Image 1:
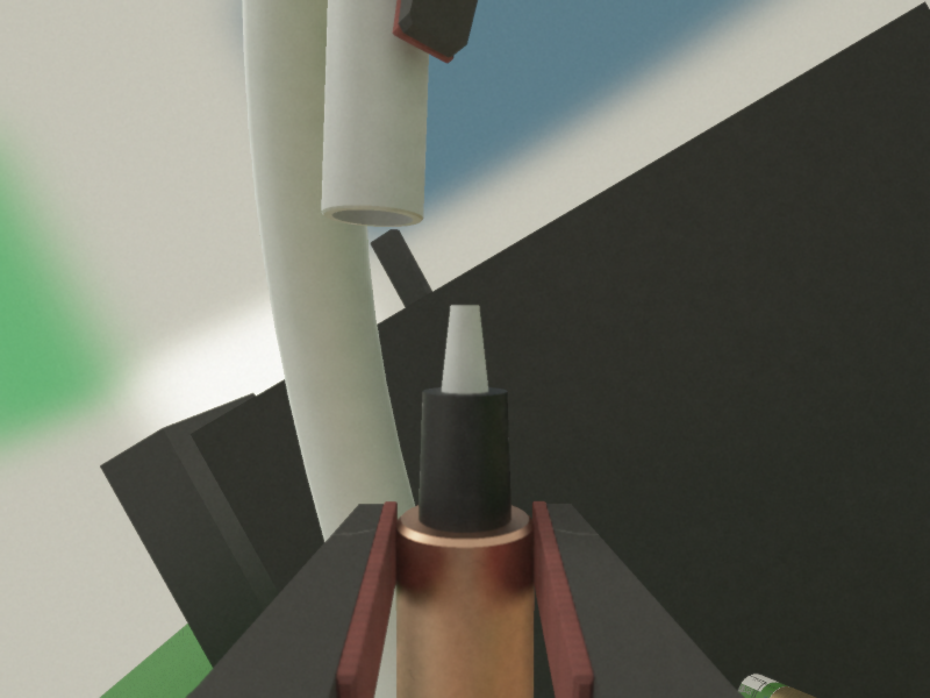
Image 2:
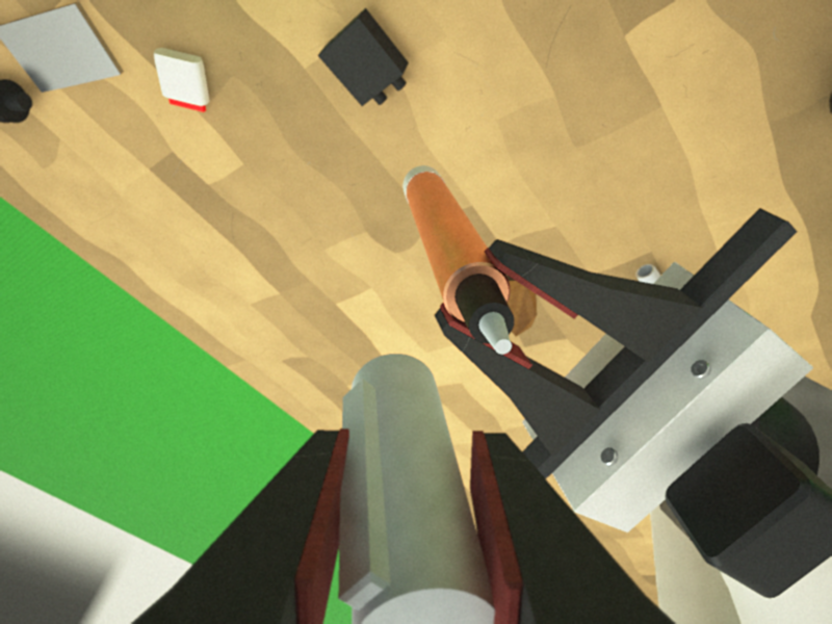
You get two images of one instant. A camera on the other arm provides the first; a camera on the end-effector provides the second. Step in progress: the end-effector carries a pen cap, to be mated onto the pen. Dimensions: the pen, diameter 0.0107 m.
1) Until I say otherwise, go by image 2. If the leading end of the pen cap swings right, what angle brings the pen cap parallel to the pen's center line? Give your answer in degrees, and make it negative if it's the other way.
1
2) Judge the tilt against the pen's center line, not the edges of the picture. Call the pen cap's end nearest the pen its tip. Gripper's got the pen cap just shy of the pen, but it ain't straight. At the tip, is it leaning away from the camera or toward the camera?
Away
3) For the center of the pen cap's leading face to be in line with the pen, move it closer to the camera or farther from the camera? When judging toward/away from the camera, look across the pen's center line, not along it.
Farther
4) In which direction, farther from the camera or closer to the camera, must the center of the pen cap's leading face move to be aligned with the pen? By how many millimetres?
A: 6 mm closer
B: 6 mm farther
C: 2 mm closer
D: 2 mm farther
B
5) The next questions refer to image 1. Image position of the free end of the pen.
(465, 305)
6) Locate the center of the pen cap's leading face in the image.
(373, 218)
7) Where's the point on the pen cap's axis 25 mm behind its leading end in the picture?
(378, 39)
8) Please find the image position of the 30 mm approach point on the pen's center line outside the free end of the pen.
(465, 34)
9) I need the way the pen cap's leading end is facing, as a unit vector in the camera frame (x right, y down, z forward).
[-0.04, 1.00, 0.02]
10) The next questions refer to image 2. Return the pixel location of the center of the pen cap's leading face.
(393, 390)
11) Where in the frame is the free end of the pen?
(503, 346)
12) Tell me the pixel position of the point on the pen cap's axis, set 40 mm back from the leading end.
(422, 599)
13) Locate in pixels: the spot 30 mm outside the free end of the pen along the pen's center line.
(554, 450)
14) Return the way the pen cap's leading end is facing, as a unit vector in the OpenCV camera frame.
[-0.11, -0.40, 0.91]
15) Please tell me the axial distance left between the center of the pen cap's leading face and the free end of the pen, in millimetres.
13 mm
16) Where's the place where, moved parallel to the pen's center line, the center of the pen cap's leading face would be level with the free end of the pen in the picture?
(389, 351)
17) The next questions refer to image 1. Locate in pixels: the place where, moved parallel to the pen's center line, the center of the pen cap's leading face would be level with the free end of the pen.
(373, 309)
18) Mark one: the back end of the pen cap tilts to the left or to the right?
right
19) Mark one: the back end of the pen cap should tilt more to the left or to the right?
left
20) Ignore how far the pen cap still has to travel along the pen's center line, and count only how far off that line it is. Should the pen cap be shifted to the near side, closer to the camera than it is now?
Yes
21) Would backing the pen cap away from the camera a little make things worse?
Yes
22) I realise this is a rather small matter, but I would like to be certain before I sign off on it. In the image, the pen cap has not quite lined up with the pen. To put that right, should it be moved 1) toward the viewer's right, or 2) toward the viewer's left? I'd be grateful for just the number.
1
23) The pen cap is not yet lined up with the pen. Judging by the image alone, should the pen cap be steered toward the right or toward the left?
Toward the right
